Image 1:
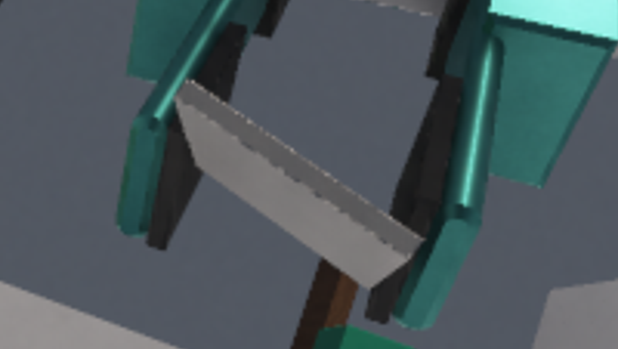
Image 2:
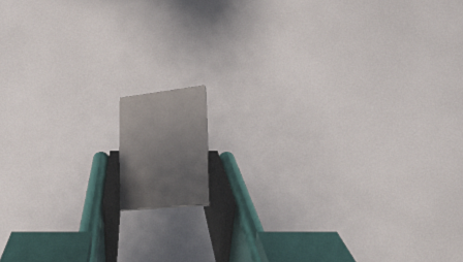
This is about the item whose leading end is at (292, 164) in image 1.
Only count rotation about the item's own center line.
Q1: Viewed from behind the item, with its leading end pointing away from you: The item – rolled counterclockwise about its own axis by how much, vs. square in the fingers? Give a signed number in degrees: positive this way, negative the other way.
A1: 20

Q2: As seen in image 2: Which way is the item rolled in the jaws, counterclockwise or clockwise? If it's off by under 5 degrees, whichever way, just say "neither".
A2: counterclockwise
